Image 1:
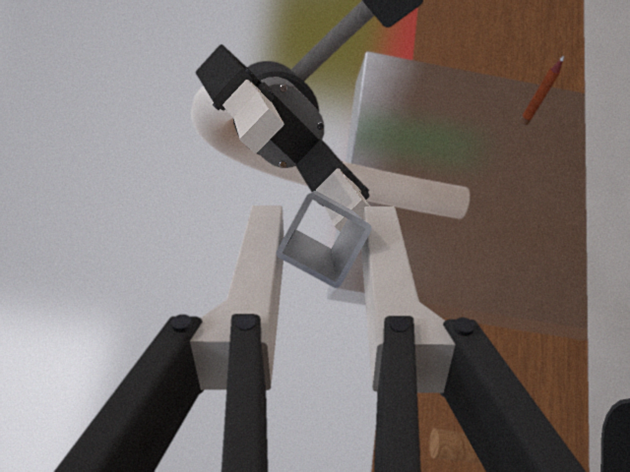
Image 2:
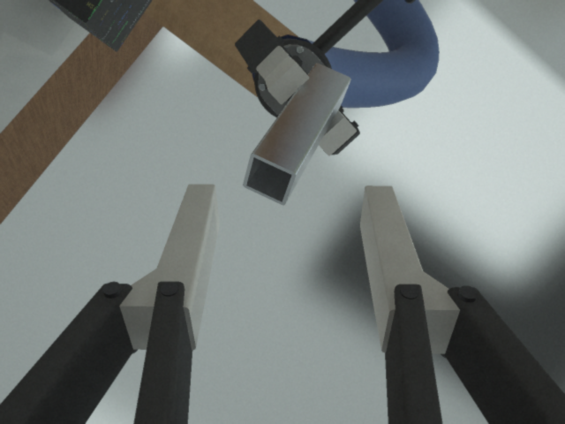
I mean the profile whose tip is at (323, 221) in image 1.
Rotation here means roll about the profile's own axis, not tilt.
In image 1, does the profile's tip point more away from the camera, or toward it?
Away

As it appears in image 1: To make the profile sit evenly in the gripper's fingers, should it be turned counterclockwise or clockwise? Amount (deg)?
28 deg counterclockwise

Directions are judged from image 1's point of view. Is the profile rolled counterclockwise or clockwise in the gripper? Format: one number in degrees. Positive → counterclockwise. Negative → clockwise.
-28
